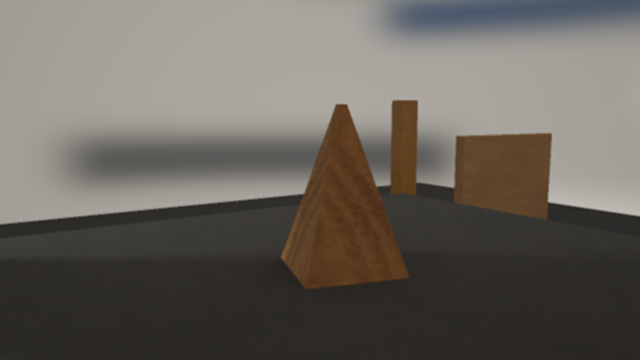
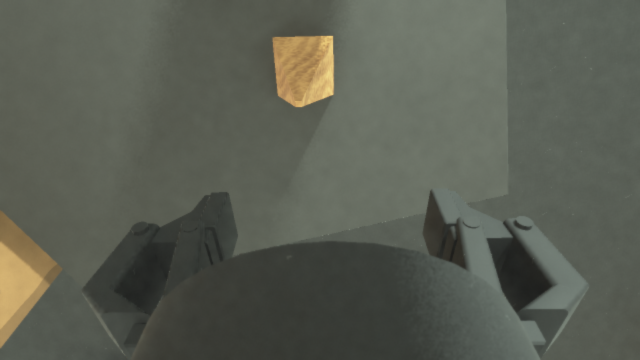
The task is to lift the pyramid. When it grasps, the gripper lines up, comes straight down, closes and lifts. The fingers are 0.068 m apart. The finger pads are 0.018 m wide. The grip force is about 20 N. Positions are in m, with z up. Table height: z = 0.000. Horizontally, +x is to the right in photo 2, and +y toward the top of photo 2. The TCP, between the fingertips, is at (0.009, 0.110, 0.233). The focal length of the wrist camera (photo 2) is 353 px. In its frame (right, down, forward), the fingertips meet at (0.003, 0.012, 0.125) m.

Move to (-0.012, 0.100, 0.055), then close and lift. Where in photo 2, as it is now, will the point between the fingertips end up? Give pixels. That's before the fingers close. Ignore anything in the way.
(299, 77)

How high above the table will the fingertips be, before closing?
0.055 m

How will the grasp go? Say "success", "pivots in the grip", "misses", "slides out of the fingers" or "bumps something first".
success

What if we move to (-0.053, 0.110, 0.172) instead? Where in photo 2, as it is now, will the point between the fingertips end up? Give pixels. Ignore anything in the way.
(202, 133)

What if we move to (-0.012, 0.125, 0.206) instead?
(273, 139)

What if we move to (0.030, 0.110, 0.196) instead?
(375, 159)

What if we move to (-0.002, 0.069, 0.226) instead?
(301, 275)

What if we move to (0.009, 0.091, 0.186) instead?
(327, 182)

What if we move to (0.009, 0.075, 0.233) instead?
(328, 279)

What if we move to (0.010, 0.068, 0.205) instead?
(328, 242)

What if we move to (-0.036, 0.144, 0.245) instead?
(166, 145)
